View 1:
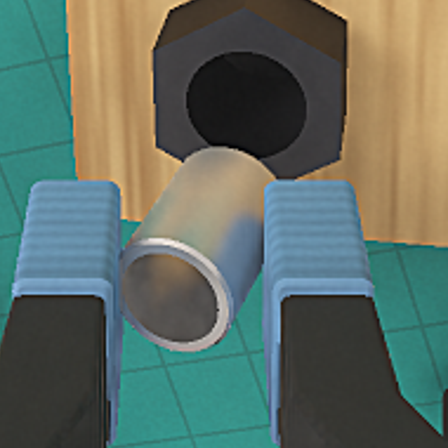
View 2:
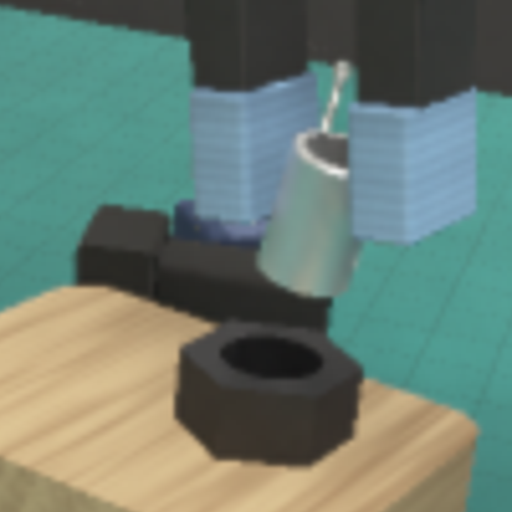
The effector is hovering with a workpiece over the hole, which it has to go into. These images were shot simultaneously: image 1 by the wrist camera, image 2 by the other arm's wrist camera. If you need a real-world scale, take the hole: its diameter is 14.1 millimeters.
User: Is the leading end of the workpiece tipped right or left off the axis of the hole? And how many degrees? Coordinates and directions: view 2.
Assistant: 9.6° left
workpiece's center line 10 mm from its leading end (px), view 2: [324, 206]
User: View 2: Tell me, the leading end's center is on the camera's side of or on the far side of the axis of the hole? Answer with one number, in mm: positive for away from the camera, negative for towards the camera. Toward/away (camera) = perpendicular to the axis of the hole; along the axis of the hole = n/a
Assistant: 5
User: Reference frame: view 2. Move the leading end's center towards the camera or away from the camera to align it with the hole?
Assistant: towards
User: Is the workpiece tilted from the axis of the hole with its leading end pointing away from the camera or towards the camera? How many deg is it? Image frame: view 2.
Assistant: 5.4° away
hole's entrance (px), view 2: [272, 357]
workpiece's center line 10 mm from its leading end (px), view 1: [198, 251]
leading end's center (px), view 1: [229, 200]
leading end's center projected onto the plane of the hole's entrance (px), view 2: [294, 346]
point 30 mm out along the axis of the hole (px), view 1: [205, 262]
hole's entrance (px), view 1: [246, 106]
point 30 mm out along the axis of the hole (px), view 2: [296, 145]
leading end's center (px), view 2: [304, 271]
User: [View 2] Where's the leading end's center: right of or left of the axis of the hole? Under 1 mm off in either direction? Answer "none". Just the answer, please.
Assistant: right
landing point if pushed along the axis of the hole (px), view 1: [243, 146]
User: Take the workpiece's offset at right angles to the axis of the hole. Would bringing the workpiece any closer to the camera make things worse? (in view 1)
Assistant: No
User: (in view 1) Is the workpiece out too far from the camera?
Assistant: Yes
